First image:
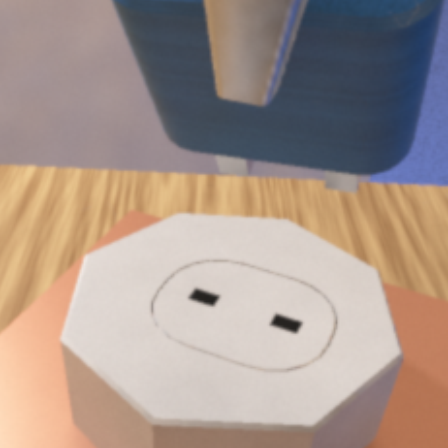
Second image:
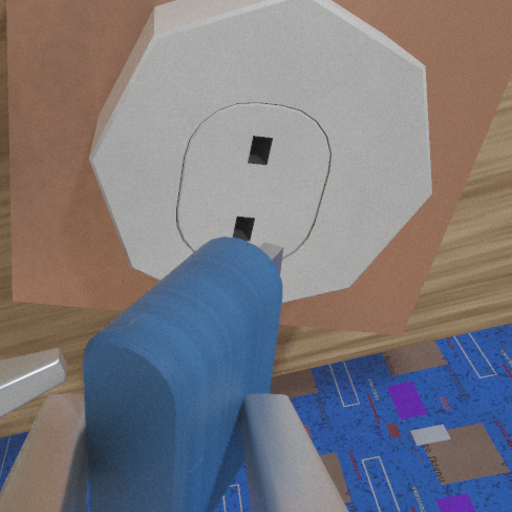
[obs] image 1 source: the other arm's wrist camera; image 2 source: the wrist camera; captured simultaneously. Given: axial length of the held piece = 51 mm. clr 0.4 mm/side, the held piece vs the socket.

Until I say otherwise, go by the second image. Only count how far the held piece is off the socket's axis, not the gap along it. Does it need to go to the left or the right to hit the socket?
right

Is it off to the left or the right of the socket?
left

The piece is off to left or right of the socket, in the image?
Left

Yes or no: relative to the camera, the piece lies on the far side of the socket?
Yes

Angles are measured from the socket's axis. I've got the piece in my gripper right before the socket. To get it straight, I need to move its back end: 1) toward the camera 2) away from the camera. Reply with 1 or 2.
2

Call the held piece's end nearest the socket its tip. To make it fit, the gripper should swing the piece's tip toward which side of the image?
Left

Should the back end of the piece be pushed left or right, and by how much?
Right, 29°

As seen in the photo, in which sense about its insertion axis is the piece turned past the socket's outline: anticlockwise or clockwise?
anticlockwise

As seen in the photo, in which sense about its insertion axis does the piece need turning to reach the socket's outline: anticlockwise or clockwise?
clockwise
